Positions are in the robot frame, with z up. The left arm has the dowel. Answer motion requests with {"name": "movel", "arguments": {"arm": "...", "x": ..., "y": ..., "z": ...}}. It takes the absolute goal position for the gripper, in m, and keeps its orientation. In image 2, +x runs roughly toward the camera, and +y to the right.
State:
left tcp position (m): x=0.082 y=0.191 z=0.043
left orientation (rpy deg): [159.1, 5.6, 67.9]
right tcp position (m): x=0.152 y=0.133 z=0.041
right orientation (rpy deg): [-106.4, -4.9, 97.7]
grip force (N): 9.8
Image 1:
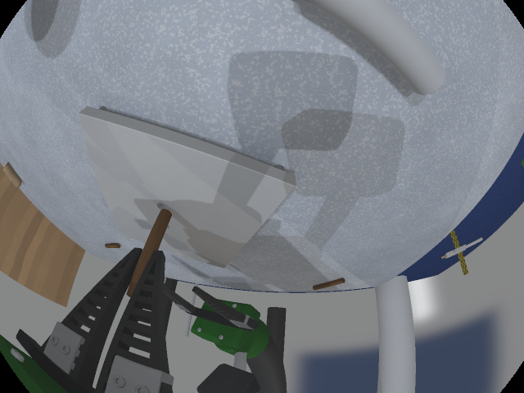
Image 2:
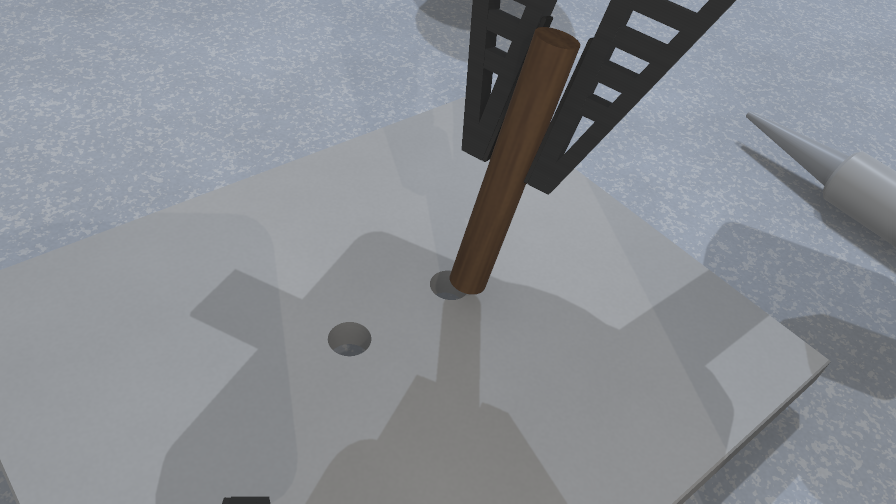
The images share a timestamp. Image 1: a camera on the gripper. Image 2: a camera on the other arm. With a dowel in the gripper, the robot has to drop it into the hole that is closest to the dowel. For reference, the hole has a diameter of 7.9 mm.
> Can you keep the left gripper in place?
{"name": "movel", "arguments": {"arm": "left", "x": 0.082, "y": 0.191, "z": 0.043}}

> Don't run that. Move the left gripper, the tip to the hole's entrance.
{"name": "movel", "arguments": {"arm": "left", "x": 0.080, "y": 0.188, "z": 0.039}}
